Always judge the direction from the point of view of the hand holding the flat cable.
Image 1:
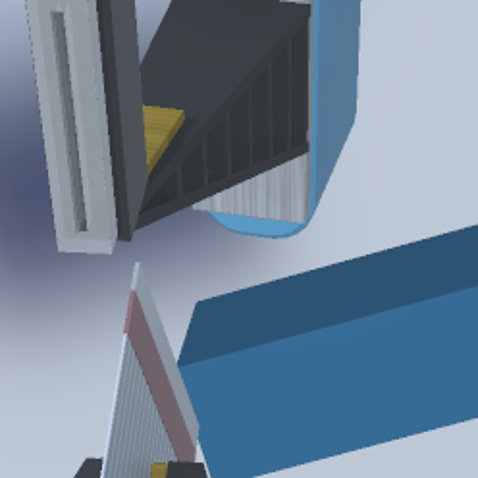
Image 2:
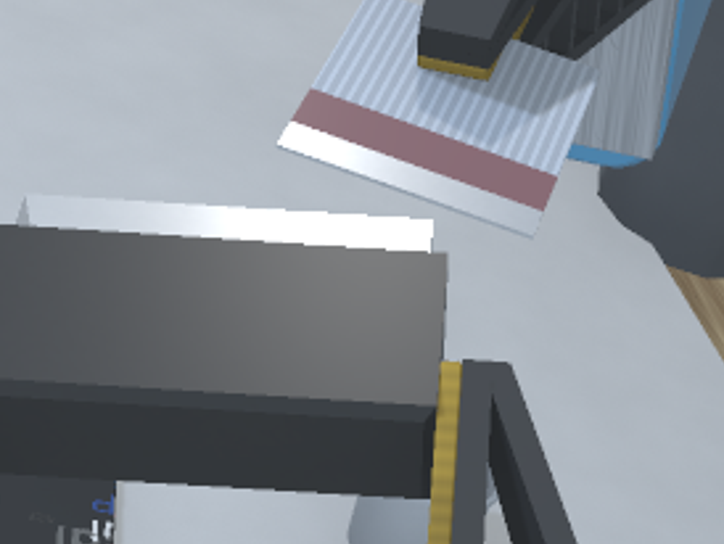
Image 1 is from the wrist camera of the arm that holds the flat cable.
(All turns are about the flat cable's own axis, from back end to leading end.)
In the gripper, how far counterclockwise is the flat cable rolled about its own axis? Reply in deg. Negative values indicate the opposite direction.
10

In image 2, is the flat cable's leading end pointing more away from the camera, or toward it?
toward
